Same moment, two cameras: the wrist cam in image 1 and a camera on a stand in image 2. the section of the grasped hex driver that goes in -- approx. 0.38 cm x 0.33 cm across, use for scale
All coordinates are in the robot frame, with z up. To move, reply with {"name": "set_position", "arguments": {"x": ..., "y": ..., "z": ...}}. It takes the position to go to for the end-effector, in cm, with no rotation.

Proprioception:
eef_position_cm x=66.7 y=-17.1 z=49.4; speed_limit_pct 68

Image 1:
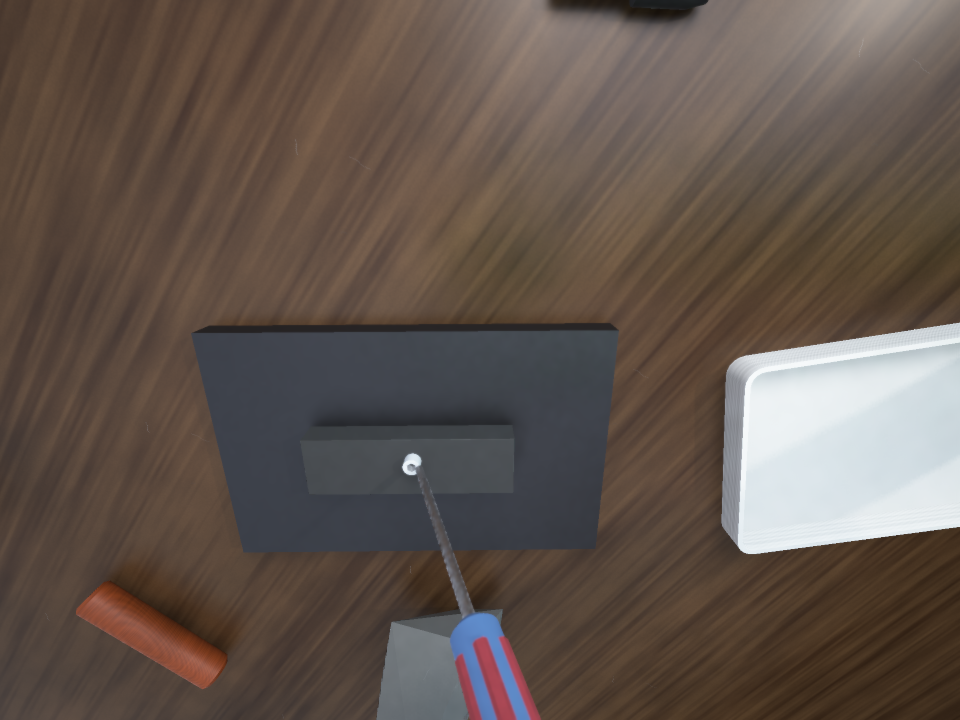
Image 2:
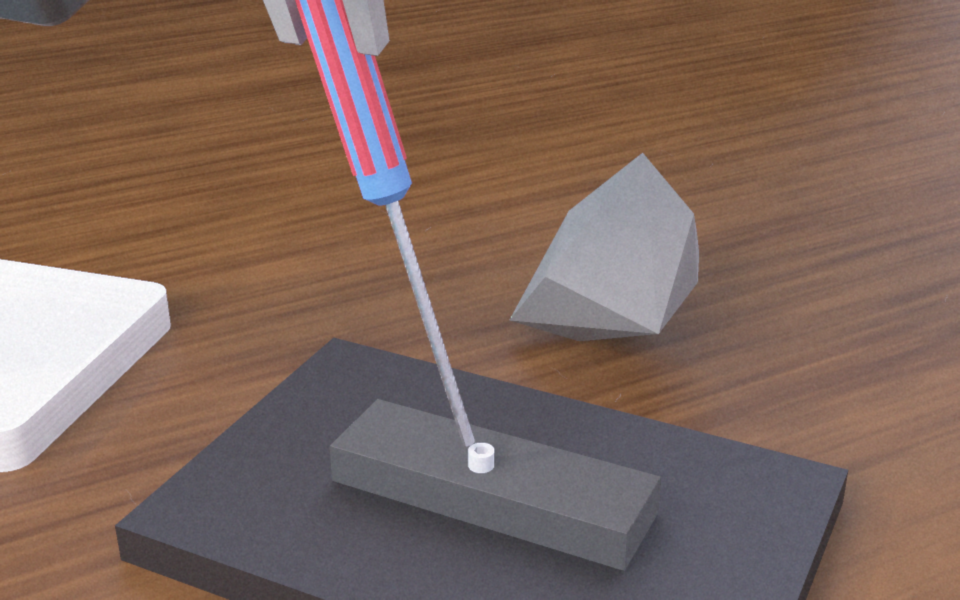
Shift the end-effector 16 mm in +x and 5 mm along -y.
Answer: {"name": "set_position", "arguments": {"x": 68.3, "y": -17.6, "z": 49.4}}
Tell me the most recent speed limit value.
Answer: 68%
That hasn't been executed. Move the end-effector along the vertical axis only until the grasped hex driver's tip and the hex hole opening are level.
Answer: {"name": "set_position", "arguments": {"x": 66.7, "y": -17.1, "z": 49.2}}
